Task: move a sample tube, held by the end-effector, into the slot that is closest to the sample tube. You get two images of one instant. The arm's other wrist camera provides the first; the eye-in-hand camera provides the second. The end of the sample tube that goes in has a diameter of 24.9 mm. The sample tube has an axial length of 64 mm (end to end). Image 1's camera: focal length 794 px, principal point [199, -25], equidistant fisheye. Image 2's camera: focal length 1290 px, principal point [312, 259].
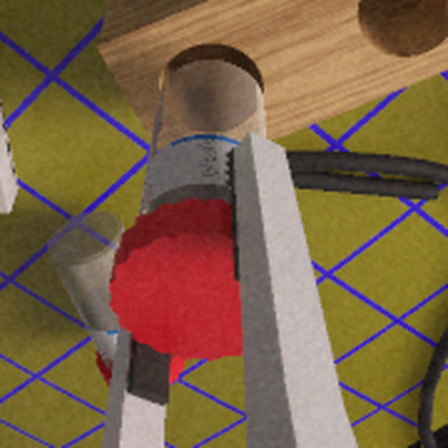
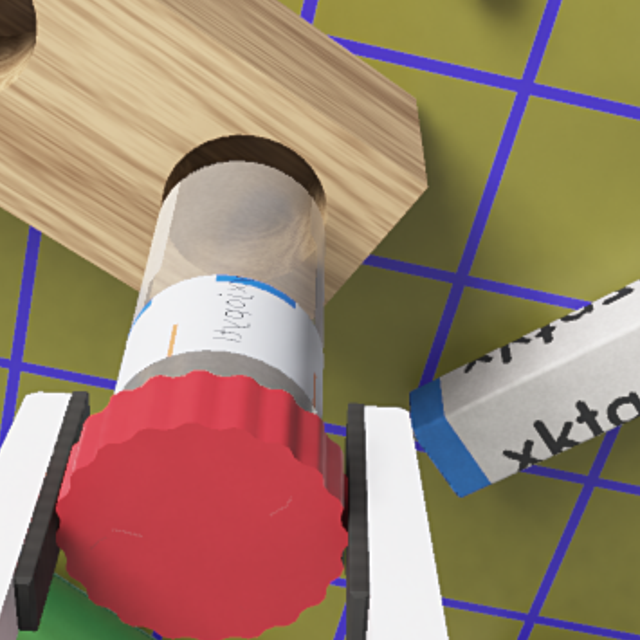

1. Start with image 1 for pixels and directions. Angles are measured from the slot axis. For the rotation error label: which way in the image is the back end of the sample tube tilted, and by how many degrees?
Left, 2°
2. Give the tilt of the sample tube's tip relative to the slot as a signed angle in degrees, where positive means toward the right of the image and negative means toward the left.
+2°
